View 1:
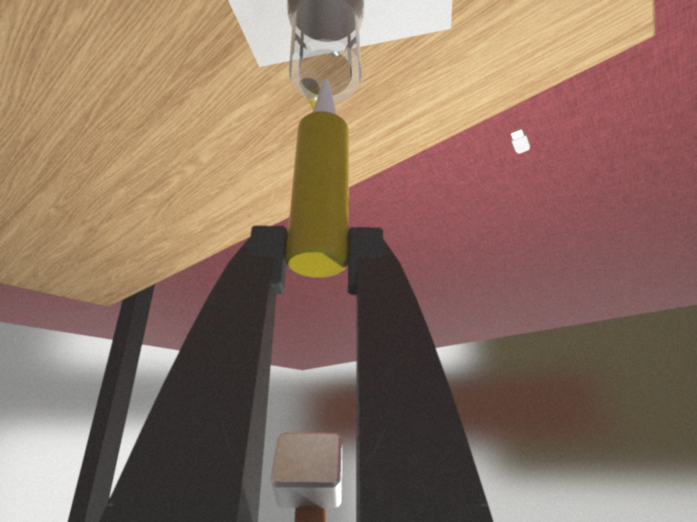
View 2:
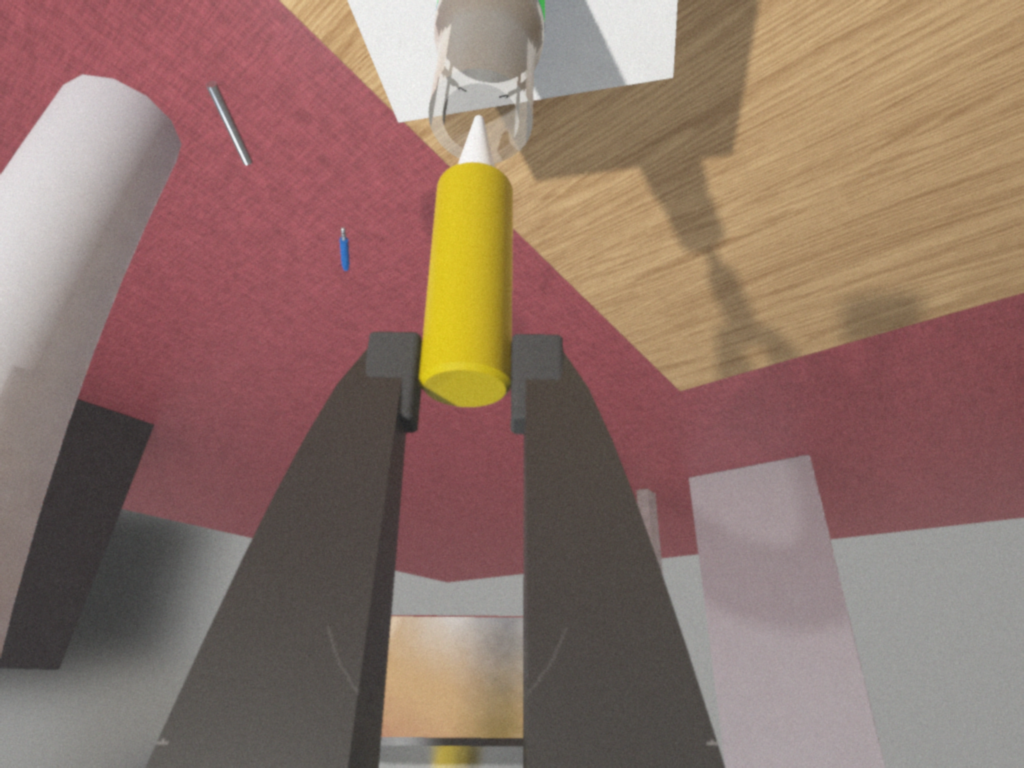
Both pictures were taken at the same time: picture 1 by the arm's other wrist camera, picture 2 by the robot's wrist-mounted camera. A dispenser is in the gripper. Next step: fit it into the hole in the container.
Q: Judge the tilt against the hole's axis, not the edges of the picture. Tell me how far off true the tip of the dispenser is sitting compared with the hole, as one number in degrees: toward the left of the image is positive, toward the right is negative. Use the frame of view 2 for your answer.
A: 1.9°
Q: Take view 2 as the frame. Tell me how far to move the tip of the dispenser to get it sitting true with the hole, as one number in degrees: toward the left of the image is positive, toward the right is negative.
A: -1.9°
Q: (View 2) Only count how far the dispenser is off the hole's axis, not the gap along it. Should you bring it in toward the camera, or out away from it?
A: Out away from it
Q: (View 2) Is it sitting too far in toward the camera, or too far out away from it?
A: Too far in toward the camera
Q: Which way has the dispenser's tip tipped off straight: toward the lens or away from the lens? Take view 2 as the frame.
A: Toward the lens, by 1.8°.
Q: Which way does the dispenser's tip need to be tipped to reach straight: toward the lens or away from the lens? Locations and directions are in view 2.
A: Away from the lens, by 1.8°.
